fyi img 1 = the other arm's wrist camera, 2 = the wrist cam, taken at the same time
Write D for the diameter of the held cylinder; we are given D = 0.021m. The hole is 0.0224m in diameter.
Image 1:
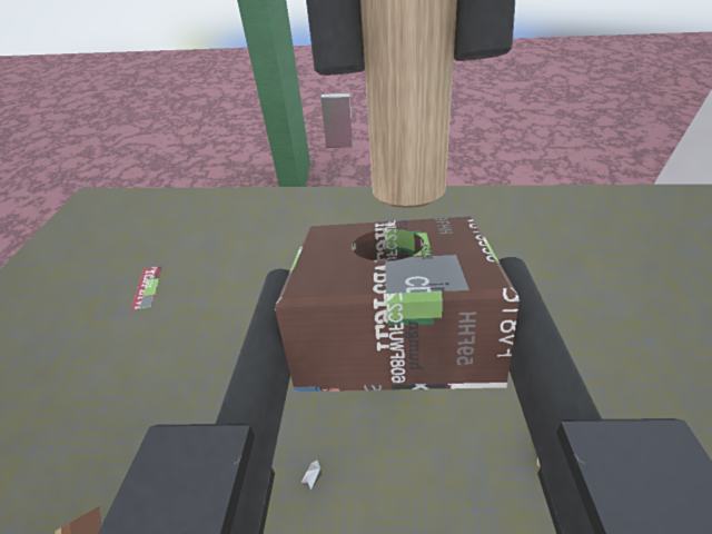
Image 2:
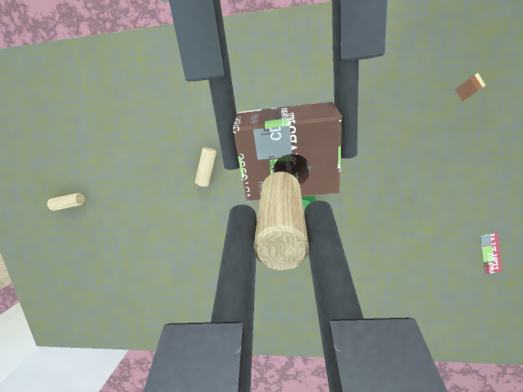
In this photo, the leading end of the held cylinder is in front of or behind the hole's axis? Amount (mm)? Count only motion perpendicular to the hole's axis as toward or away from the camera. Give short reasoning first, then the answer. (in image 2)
Image 2: leading end at (280, 188), hole at (291, 171)
Image 1: leading end at (408, 193), hole at (387, 244)
Let g be the gap along the axis, d the offset away from image 2's camera, and s the offset to the right in image 2
s ≈ -6.8 mm
In image 2 it looks 8.8 mm out along the axis: 0.47 g + 0.88 d + 0.04 s = 8.8
In image 1 it looks 14.4 mm out along the axis: 0.9 g + 0.43 d + 0.01 s = 14.4
Solving: g = 15.0 mm, d = 2.3 mm
So: Behind, 2.3 mm
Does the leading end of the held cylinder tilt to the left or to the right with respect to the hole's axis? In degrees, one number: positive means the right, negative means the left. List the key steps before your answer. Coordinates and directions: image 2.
Leading end at (280, 188)
50 mm back along its center line: (281, 241)
If it were straight, that would be at (283, 253)
The difference has a component of 1.6 px to the left
At about 2.51 px/mm, that's 1.6 / 2.51 = 0.6 mm
Its tail end leans asin(0.6 / 50) = 1° that way, so its leading end points to the right
So: 1
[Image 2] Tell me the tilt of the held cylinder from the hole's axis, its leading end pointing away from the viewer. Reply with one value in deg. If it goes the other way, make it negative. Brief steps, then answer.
If it were straight, the held cylinder would be seen about 32° from end-on
It's seen about 25° from end-on
Its tail end leans 32 - 25 = 7° toward the viewer, so its leading end points away from the viewer
So: 7
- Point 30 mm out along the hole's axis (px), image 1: (382, 144)
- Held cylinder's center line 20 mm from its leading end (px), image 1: (408, 123)
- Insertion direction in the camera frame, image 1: [0.09, 0.87, 0.48]
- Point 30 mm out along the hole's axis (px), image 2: (294, 199)
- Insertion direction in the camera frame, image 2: [0.03, -0.55, 0.84]
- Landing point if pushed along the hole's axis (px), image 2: (280, 175)
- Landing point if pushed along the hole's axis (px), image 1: (409, 239)
